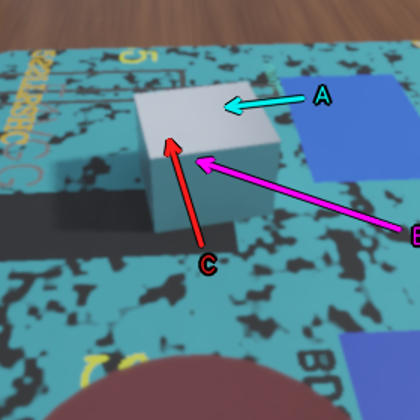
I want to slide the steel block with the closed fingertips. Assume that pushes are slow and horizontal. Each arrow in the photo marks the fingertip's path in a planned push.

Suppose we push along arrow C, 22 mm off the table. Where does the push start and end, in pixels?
From (201, 245) to (169, 141)

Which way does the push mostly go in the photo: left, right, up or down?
up

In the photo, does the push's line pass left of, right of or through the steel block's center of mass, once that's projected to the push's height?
Left of it

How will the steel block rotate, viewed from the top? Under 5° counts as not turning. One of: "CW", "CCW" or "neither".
CW
